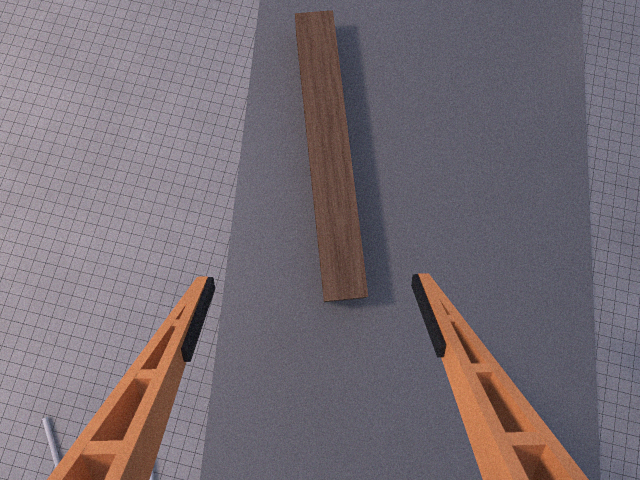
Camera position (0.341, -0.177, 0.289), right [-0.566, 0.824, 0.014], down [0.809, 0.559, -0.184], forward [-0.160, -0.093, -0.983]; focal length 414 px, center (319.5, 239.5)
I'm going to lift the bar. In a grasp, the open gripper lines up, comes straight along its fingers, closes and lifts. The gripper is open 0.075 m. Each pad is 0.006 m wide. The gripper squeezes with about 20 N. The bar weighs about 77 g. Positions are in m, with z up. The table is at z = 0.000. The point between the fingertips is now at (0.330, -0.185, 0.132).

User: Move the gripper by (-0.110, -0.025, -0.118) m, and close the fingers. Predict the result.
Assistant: A finger hits the bar on the way in.

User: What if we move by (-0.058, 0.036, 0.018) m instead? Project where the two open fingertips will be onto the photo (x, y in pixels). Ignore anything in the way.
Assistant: (384, 198) and (595, 196)

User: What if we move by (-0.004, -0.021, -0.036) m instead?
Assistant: (203, 256) and (362, 254)

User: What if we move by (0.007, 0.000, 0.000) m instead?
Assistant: (204, 296) and (402, 293)

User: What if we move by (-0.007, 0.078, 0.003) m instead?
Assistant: (398, 390) and (606, 386)
